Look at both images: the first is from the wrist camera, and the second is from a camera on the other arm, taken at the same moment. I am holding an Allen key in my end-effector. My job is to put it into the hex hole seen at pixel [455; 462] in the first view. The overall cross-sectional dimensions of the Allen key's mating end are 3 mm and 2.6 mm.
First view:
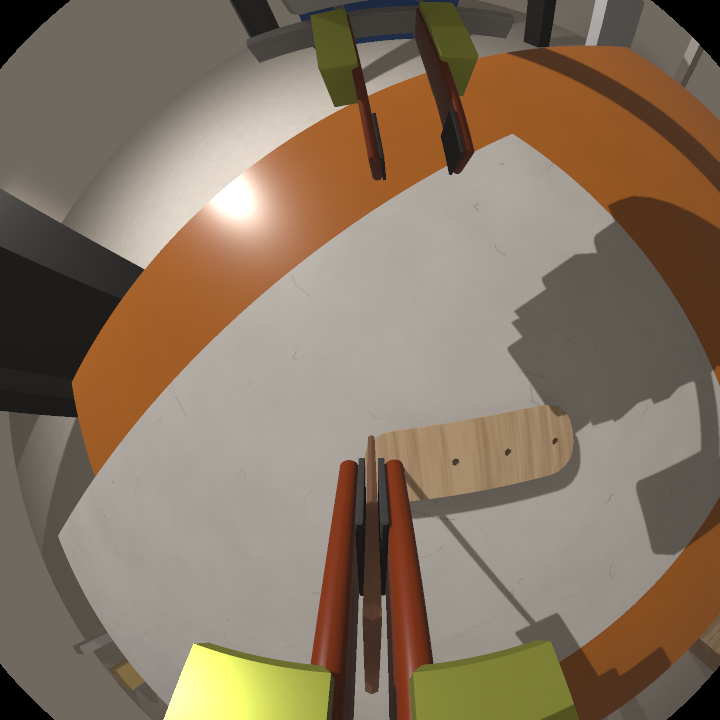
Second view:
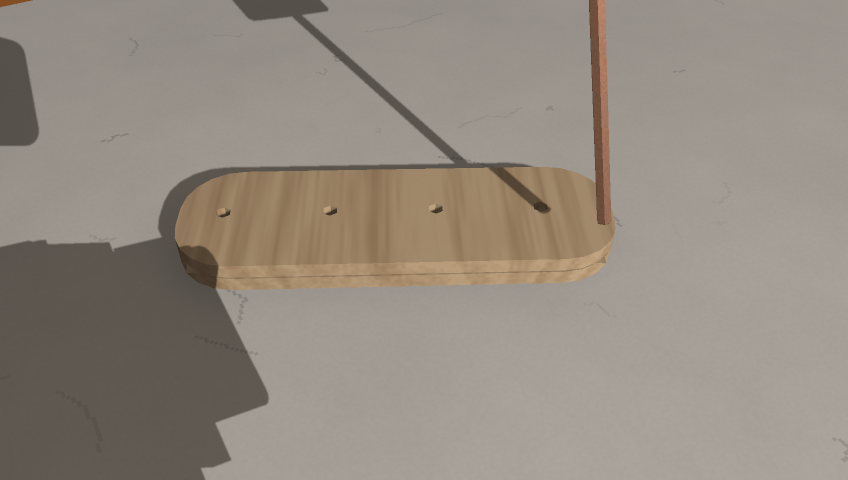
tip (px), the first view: (371, 438)
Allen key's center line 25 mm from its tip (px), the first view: (371, 463)
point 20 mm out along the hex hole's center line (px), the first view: (462, 471)
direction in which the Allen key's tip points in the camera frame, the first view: [0.03, -0.08, 1.00]
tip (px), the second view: (604, 222)
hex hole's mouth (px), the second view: (435, 208)
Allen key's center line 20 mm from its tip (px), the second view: (601, 126)
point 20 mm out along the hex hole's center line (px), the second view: (437, 132)
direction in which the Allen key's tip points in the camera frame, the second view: [0.14, 0.87, 0.47]
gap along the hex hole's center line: 8.8 mm
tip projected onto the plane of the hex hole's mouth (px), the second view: (597, 254)
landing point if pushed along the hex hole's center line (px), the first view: (374, 436)
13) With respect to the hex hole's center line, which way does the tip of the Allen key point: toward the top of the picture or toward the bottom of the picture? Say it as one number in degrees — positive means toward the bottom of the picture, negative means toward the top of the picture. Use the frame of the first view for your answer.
-13
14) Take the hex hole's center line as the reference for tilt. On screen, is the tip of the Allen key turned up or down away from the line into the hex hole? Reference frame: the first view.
up
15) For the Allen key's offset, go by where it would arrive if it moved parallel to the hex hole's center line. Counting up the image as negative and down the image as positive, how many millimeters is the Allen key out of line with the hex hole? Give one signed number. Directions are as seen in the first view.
-11.3 mm
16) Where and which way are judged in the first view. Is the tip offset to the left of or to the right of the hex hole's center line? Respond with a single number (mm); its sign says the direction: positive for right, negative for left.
-34.1
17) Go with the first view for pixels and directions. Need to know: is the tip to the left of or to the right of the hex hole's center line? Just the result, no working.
left
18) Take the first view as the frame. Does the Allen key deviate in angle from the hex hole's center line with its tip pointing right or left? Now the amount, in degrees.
left, 10°
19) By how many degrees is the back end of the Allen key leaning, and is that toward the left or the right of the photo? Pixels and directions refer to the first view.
10°, toward the right.
